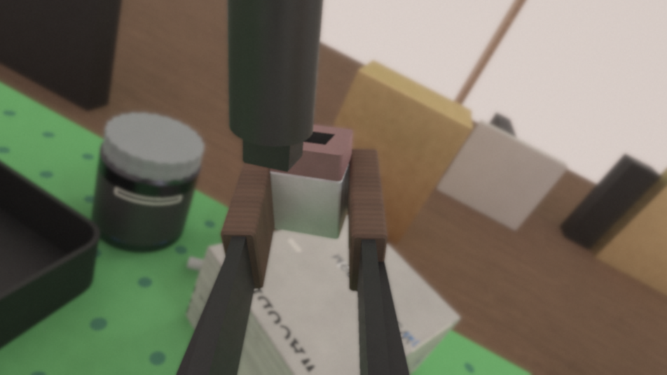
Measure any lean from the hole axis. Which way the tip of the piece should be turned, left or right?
It should be turned to the right.
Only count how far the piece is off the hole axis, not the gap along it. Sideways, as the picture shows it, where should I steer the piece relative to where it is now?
Further right
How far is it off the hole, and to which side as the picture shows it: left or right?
7 mm to the left
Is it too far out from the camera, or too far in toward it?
Too far in toward the camera, 31 mm.
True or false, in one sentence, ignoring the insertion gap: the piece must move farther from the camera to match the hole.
True, it must move farther from the camera.
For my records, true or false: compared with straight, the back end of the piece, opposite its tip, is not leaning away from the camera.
True
